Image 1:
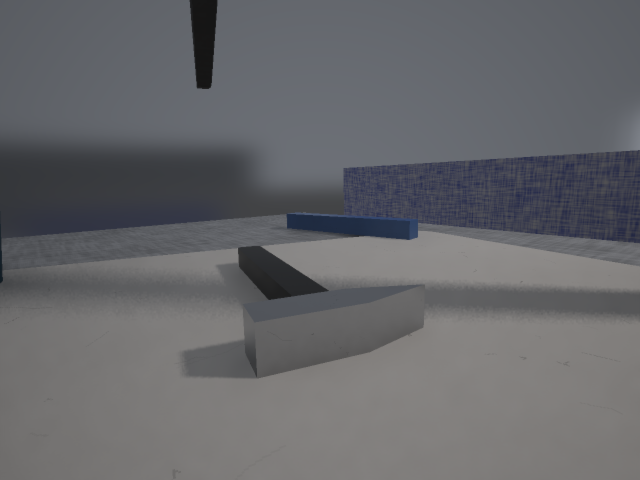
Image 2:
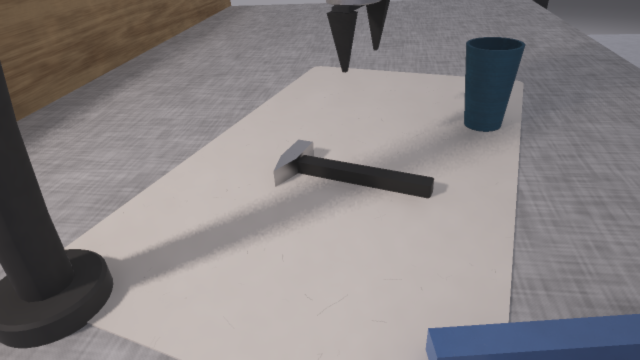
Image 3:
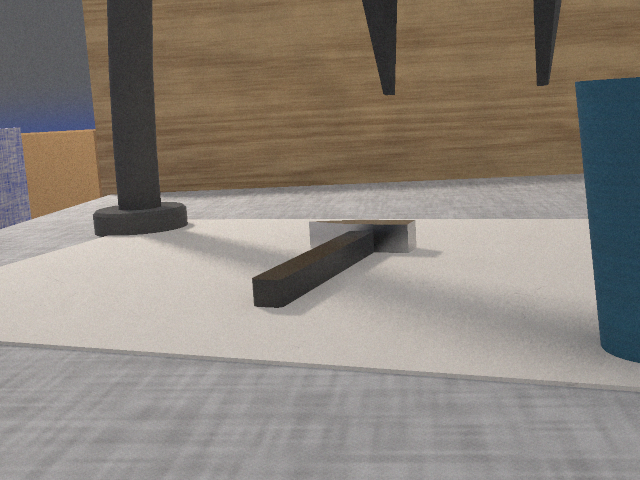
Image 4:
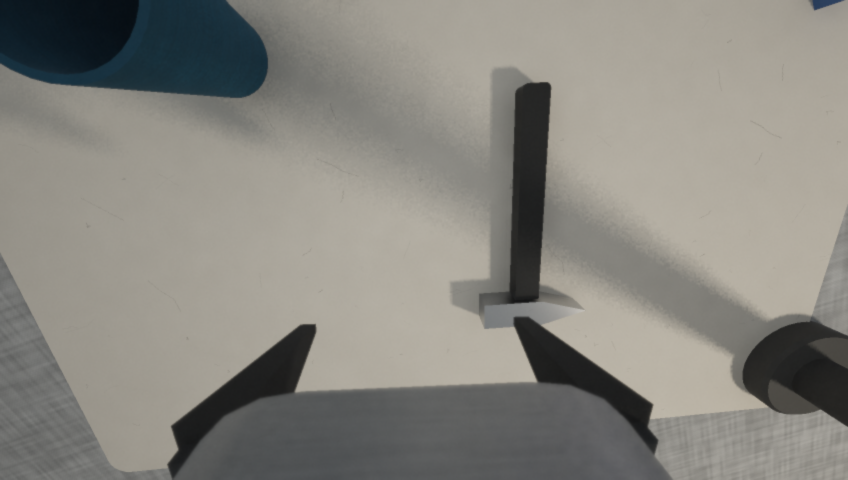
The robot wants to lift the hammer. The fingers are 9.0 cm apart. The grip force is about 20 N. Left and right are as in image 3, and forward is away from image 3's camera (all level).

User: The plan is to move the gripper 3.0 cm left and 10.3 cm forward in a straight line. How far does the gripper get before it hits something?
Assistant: All the way
